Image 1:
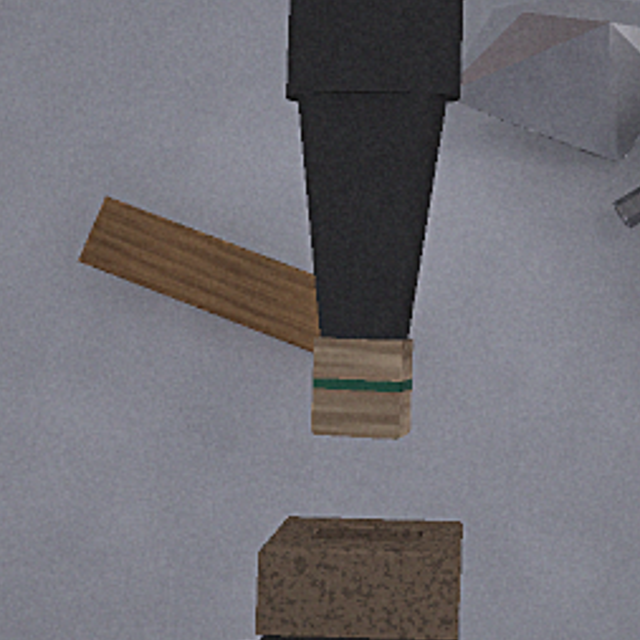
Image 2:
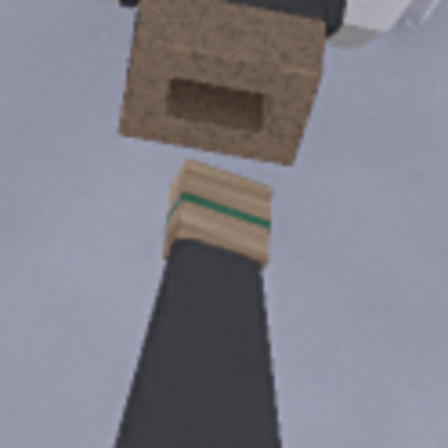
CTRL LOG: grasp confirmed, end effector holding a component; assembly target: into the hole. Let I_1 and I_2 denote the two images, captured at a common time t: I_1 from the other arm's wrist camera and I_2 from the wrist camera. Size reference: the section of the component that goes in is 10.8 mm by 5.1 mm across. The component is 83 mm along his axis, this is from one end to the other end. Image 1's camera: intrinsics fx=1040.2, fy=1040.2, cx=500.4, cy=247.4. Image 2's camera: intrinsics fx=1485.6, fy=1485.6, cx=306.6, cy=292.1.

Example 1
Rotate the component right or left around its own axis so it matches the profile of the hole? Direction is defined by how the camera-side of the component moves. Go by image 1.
right
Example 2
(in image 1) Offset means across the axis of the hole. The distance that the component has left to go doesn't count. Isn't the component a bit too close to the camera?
No
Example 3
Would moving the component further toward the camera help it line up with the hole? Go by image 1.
Yes
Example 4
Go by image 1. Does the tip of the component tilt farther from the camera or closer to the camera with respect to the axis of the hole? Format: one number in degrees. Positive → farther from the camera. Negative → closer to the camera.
0
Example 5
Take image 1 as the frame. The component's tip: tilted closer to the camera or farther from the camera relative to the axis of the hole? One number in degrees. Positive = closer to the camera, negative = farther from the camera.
0
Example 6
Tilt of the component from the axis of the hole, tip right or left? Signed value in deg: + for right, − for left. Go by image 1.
0
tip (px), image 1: [360, 434]
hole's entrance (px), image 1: [367, 533]
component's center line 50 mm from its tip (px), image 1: [375, 16]
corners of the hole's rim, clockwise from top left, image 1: [319, 525], [421, 528], [418, 541], [310, 538]
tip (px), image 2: [221, 184]
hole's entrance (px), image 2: [217, 107]
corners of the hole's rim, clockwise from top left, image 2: [170, 77], [274, 97], [262, 135], [162, 117]
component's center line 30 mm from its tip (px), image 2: [204, 400]
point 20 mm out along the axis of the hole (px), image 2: [205, 233]
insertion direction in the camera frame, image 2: [0.03, -0.78, 0.63]
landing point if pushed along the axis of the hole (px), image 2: [227, 115]
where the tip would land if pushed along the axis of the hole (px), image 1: [357, 530]
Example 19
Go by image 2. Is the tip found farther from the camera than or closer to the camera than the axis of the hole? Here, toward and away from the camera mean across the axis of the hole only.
farther
